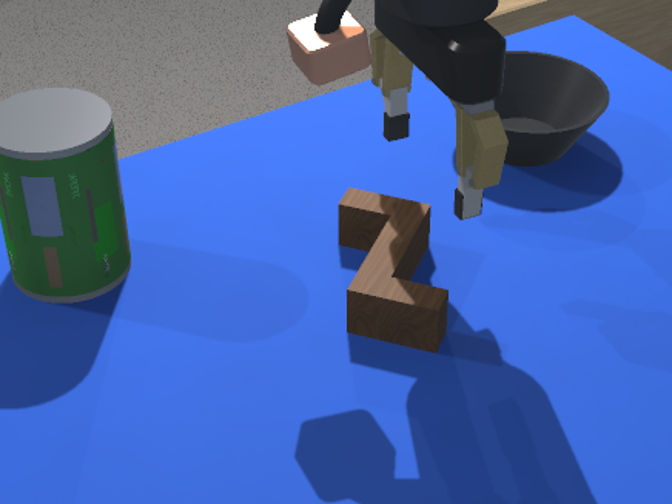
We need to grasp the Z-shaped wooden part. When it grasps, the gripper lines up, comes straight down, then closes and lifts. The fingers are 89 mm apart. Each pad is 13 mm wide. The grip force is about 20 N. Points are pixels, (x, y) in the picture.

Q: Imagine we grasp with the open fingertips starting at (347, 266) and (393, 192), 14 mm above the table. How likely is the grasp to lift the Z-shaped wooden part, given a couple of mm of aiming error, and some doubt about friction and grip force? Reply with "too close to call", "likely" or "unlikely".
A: likely
